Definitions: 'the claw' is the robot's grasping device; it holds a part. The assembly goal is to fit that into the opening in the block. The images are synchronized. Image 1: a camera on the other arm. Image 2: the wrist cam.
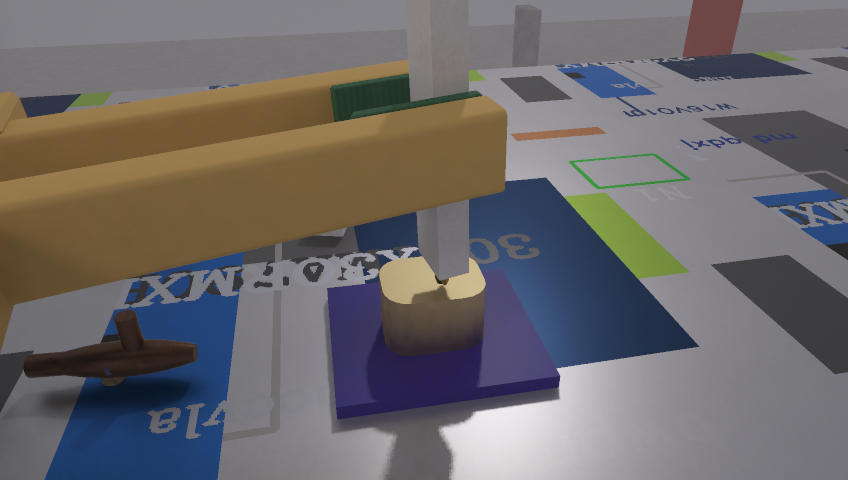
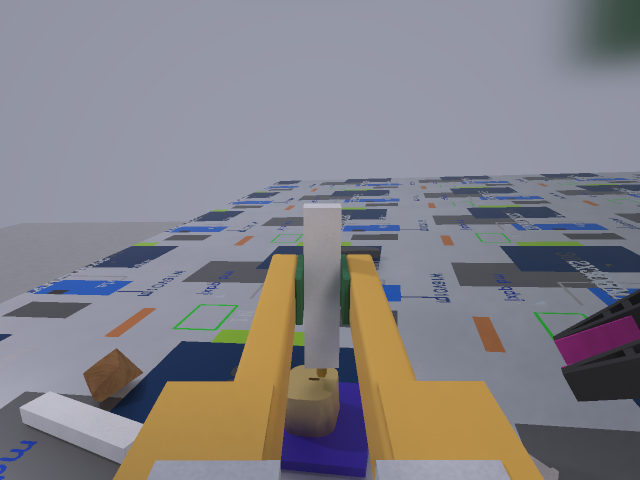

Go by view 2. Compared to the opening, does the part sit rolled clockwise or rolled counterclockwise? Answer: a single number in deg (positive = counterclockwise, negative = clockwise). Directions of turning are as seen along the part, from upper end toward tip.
11
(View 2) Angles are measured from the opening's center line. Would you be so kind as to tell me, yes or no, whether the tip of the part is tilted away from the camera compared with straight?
Yes
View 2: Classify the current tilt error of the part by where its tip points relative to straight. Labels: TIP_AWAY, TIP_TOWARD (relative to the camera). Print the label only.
TIP_AWAY
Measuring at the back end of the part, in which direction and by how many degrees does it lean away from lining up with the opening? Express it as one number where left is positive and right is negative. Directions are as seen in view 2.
-3°
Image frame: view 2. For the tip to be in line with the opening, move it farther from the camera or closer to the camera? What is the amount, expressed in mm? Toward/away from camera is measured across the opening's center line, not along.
0.2 mm farther
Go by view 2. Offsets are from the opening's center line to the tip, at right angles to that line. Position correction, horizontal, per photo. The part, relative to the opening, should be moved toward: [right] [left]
Left
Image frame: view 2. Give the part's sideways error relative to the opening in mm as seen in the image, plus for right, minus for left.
+2.8 mm
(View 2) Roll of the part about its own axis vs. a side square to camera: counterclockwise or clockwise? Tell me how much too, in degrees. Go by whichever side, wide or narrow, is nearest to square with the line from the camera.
Unclear from this view: probably between 6° clockwise and 35° counterclockwise. I'd look again from closer, or from another side.
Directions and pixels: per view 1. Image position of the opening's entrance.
(439, 278)
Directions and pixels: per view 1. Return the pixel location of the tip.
(443, 282)
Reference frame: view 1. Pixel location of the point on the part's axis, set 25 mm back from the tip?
(440, 181)
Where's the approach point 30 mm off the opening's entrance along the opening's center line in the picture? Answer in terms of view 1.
(439, 154)
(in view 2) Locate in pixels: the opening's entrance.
(314, 379)
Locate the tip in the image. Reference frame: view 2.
(321, 376)
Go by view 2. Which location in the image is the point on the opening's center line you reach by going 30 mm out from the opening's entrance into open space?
(310, 301)
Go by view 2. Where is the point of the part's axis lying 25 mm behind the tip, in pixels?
(321, 313)
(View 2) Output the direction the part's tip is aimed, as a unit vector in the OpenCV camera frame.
[0.00, 0.96, 0.28]
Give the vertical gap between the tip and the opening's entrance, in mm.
0.9
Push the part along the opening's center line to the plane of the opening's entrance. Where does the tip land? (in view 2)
(321, 378)
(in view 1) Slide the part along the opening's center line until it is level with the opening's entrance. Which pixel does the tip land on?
(443, 285)
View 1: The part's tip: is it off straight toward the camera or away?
Away, by 3°.
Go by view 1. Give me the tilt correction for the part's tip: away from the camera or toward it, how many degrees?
Toward the camera, 3°
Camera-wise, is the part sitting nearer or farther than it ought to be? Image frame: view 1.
nearer
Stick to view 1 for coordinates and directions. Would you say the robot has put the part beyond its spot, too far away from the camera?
No
